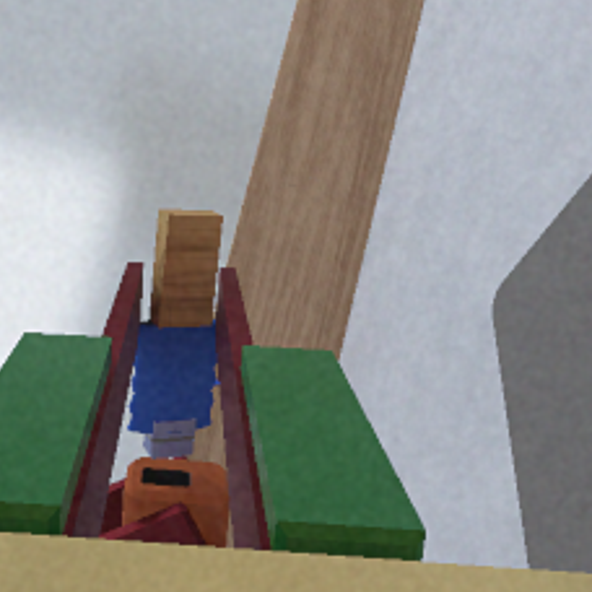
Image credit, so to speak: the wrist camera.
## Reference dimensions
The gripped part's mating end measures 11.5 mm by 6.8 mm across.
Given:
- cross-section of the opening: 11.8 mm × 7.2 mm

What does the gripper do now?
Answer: Twist the gripped part 22 degrees clockwise, as seen from its tail end. Shift the gripped part 3.4 mm nearer to the camera. Then push it straight in.
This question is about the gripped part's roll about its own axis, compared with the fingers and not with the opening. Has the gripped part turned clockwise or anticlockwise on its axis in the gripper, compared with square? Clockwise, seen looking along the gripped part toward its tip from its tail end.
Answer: Anticlockwise
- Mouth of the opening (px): [165, 477]
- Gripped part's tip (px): [167, 450]
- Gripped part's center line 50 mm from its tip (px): [186, 256]
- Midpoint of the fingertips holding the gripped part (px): [179, 298]
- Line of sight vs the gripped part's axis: 62 degrees
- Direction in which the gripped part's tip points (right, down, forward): [-0.09, 0.98, 0.20]
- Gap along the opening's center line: 5.3 mm
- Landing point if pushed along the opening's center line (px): [166, 470]
